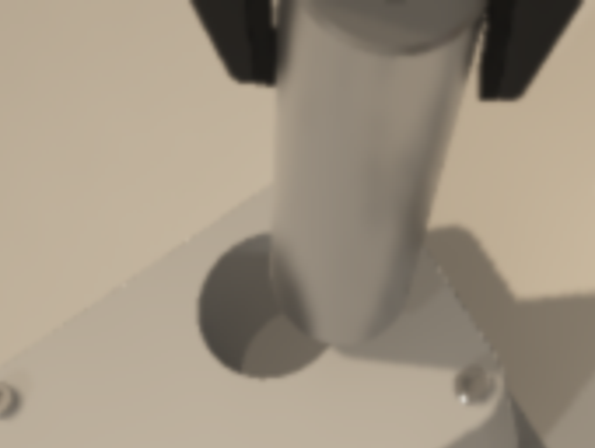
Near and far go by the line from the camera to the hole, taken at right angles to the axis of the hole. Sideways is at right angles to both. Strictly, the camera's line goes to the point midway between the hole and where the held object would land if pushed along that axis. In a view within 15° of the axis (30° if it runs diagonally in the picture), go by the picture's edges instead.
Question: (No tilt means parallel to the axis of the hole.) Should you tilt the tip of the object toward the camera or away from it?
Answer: toward

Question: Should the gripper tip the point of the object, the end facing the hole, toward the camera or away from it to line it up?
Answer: Toward the camera

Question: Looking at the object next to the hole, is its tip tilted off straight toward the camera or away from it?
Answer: Its tip is tilted off away from the camera.

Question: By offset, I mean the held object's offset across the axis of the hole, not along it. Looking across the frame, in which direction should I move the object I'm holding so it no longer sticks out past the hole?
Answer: To the left.

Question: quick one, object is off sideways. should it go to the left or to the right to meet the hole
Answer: to the left

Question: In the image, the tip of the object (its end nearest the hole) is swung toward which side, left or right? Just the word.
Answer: left

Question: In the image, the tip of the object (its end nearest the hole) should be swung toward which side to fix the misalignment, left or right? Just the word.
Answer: right

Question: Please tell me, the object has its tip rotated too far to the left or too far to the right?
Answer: Too far to the left.
